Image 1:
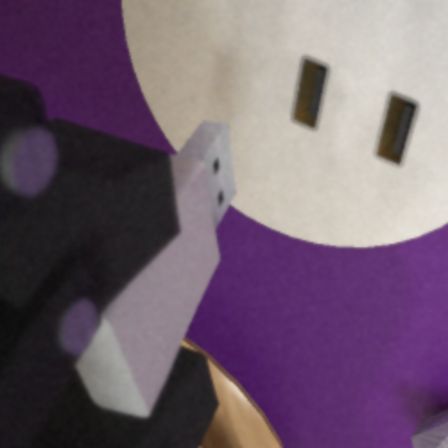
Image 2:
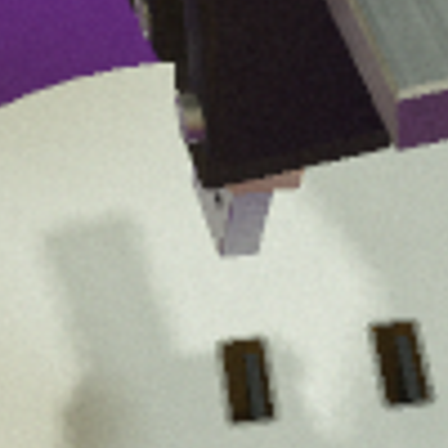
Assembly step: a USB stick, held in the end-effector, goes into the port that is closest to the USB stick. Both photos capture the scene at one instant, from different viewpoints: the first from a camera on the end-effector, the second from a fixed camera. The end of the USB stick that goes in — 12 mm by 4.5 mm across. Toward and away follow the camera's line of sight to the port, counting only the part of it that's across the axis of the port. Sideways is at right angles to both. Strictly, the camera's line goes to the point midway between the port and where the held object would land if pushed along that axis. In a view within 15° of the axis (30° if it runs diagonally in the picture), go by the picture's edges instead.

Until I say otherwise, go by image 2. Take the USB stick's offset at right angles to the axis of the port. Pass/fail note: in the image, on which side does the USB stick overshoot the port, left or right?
Left

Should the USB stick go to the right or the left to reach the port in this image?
The right

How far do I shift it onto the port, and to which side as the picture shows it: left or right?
1.4 mm to the right

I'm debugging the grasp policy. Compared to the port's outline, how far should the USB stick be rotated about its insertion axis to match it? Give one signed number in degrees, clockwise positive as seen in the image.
9°

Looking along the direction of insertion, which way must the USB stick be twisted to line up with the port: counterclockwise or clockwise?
clockwise

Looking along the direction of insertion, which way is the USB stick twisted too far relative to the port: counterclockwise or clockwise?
counterclockwise

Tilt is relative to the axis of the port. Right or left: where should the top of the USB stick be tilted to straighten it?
left

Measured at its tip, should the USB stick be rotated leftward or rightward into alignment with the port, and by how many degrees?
Rightward, 12°
